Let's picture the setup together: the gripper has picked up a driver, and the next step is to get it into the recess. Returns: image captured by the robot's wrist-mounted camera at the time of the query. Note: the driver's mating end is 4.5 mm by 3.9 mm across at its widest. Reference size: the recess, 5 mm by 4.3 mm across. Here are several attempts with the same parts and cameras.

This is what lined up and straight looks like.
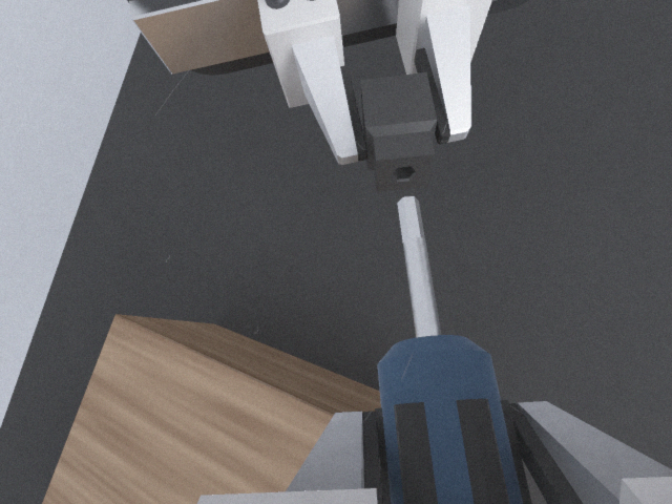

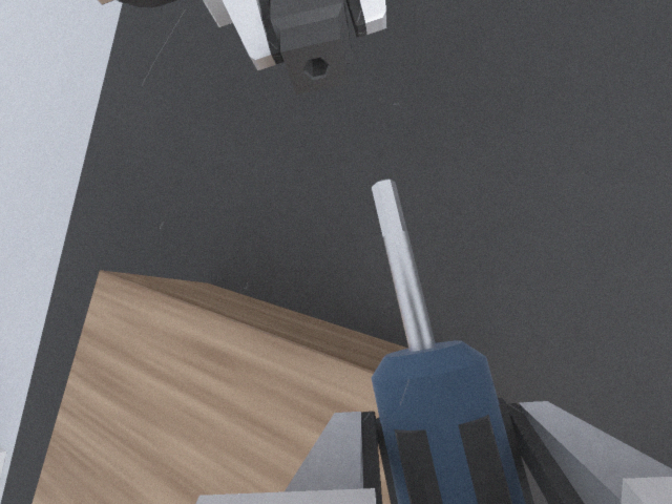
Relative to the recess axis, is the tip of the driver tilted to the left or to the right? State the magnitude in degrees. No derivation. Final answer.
6 degrees left
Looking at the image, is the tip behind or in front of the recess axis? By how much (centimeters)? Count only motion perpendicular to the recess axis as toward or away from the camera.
0.2 cm behind
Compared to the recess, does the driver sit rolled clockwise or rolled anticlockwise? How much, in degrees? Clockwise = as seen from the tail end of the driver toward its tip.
5 degrees clockwise
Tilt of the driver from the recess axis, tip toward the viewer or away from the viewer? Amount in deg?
12 degrees toward
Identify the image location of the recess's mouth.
(316,68)
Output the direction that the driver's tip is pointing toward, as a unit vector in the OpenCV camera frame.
[-0.20, -0.96, 0.20]

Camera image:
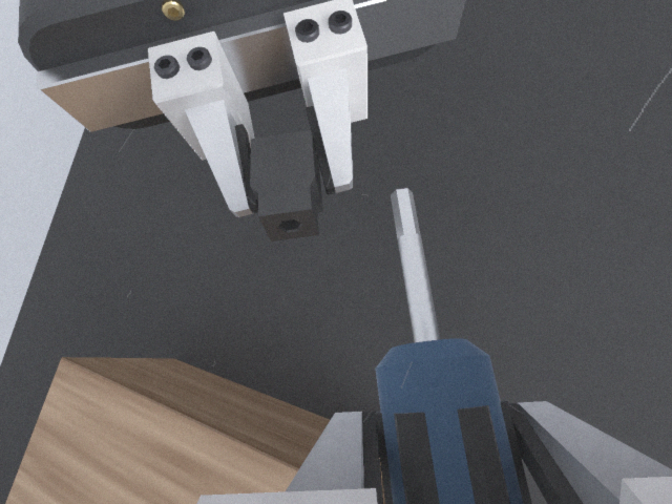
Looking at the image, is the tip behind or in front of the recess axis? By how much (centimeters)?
1.2 cm in front
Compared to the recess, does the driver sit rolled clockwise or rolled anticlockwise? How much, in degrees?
0 degrees
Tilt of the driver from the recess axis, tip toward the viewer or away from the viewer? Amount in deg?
8 degrees toward
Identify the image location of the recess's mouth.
(290,226)
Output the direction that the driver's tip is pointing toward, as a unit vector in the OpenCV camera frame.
[-0.09, -0.93, 0.35]

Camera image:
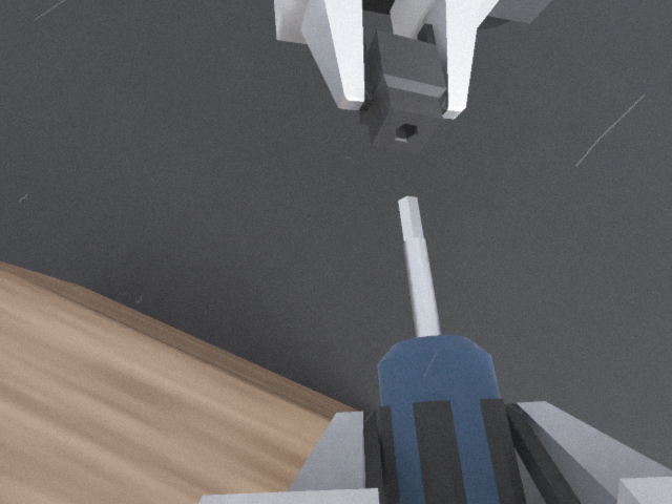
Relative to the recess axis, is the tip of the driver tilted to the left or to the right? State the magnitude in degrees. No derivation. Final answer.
0 degrees
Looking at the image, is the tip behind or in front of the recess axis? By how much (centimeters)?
0.3 cm behind
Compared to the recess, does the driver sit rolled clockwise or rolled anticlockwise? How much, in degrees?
0 degrees
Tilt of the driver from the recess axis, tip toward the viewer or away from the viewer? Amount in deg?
0 degrees
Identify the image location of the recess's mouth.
(405,133)
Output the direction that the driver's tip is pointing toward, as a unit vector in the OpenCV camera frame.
[-0.05, -0.90, 0.44]
